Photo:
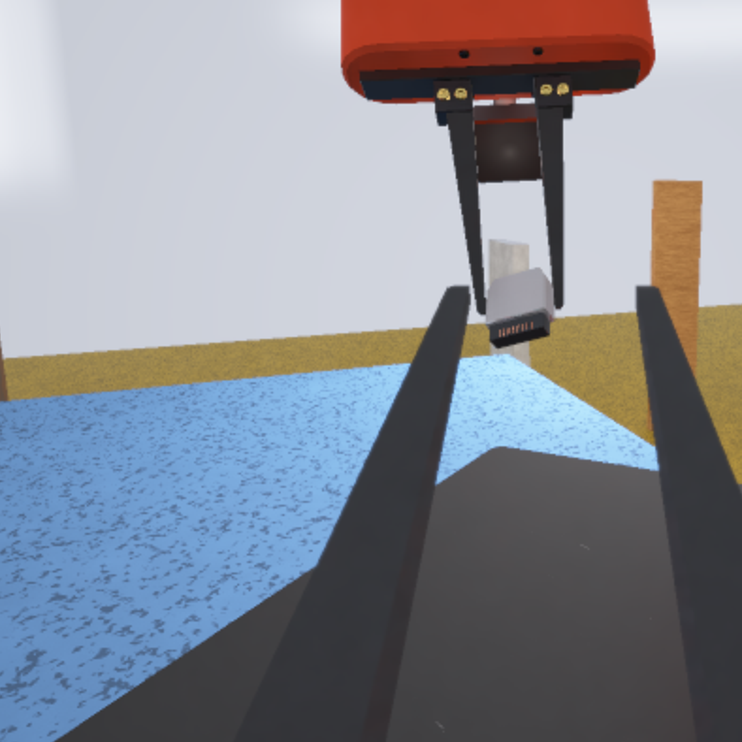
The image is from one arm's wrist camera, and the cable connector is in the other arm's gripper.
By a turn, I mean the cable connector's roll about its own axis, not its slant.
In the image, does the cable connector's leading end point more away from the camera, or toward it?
toward
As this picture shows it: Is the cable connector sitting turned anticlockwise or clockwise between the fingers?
anticlockwise
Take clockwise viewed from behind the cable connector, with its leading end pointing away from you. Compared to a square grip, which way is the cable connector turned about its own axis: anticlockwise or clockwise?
clockwise
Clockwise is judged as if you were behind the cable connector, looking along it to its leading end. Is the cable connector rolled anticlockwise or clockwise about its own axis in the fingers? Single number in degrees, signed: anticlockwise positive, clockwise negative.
-24
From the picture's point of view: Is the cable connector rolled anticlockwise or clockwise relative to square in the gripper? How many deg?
24° anticlockwise
